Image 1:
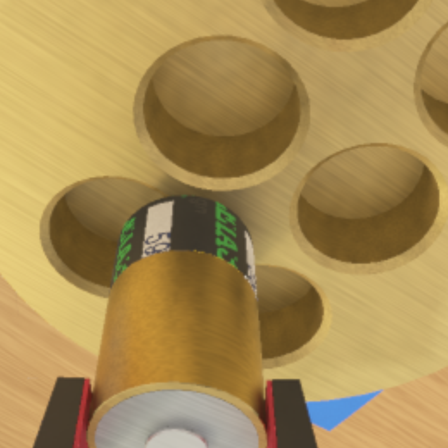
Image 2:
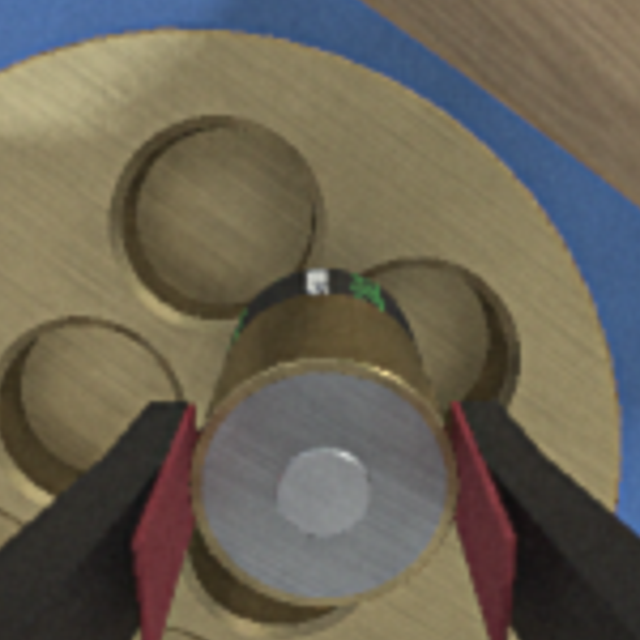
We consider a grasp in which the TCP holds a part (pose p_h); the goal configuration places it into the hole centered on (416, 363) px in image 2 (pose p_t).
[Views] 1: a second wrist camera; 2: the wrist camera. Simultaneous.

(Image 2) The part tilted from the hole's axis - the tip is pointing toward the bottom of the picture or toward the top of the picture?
up

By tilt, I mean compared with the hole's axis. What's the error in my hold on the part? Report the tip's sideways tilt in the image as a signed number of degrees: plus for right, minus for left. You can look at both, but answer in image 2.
2°

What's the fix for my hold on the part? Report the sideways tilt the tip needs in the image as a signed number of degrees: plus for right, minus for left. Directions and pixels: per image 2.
-2°

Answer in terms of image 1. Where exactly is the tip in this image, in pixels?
(185, 251)

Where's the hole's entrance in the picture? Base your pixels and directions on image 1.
(116, 242)

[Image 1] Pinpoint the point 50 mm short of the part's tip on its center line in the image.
(178, 402)

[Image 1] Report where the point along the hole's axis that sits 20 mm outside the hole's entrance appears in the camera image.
(105, 296)

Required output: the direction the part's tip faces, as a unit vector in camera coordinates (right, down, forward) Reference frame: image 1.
[0.00, -0.44, 0.90]

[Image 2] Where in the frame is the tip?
(323, 358)

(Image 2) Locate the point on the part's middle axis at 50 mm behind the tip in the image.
(323, 458)

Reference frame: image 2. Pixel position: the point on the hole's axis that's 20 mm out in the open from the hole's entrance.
(431, 389)

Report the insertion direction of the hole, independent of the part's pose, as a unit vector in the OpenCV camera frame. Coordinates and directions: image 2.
[-0.04, -0.12, 0.99]

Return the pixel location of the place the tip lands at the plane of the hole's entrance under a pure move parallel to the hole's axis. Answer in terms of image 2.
(323, 357)

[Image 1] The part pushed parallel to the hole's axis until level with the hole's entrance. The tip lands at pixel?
(185, 248)

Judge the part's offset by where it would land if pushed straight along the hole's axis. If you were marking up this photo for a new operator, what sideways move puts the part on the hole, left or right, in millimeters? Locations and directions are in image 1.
Left, 17 mm

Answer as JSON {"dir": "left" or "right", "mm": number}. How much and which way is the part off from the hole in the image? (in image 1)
{"dir": "right", "mm": 17}
